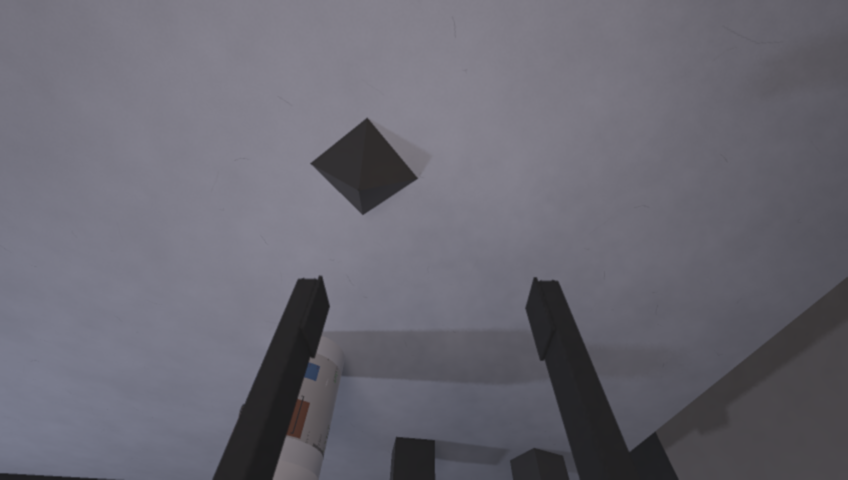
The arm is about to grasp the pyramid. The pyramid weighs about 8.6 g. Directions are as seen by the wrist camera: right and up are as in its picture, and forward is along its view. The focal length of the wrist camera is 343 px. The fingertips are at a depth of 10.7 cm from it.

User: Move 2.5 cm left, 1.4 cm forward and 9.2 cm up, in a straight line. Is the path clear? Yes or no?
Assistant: Yes

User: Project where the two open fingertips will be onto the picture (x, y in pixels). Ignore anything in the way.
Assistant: (266, 25) and (444, 25)

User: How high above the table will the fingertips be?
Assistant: 1.5 cm

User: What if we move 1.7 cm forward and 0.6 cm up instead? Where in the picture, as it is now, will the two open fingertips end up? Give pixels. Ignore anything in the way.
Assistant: (340, 268) and (514, 269)

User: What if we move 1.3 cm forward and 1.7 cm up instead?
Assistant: (337, 235) and (517, 236)

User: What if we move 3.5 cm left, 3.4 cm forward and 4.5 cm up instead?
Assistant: (264, 168) and (418, 169)

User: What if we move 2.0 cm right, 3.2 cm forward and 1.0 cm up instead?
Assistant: (398, 255) and (554, 256)

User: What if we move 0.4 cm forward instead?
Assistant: (330, 289) and (524, 290)

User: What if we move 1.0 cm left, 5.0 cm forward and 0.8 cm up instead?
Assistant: (335, 257) and (473, 258)

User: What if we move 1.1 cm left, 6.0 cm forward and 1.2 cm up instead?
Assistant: (337, 248) and (467, 249)
